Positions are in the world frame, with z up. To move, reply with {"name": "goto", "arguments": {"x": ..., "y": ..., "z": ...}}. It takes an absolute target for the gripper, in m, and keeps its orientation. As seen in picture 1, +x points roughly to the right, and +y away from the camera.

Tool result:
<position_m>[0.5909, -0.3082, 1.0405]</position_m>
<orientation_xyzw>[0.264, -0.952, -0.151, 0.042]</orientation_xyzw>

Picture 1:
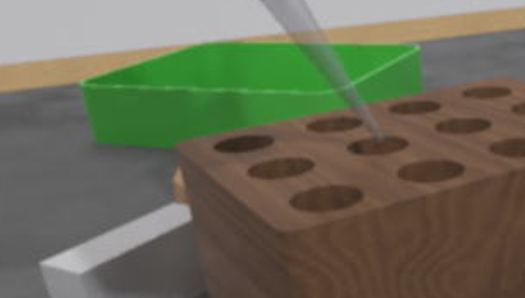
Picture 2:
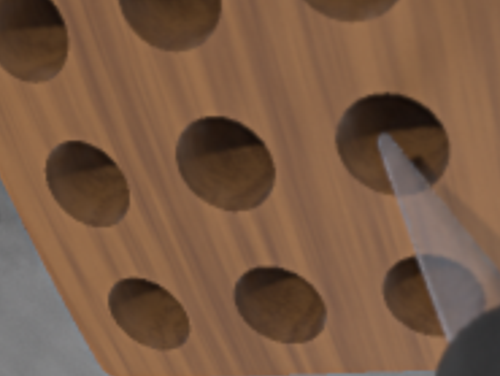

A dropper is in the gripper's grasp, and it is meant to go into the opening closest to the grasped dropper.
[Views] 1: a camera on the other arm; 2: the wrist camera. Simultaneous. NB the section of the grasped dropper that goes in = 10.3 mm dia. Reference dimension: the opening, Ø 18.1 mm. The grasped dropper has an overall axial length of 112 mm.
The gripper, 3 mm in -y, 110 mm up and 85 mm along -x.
{"name": "goto", "arguments": {"x": 0.5059, "y": -0.3112, "z": 1.1505}}

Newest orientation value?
[0.264, -0.952, -0.151, 0.042]
